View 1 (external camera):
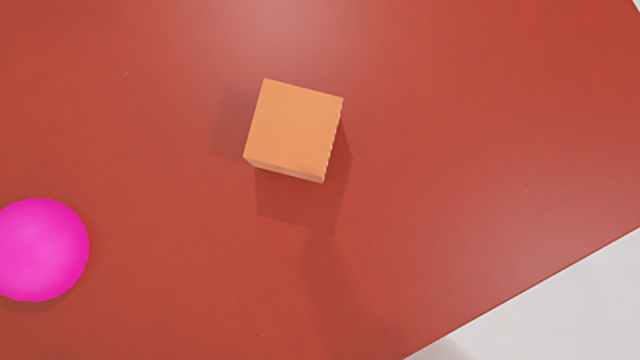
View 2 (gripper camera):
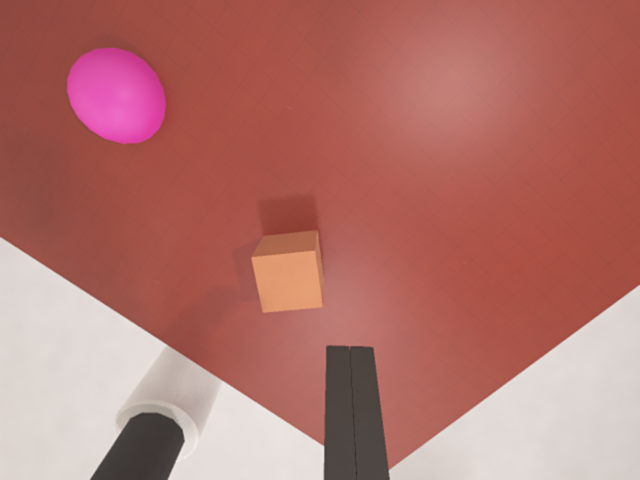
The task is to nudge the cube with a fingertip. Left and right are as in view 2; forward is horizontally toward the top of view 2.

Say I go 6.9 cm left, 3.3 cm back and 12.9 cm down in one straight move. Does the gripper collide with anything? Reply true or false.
true
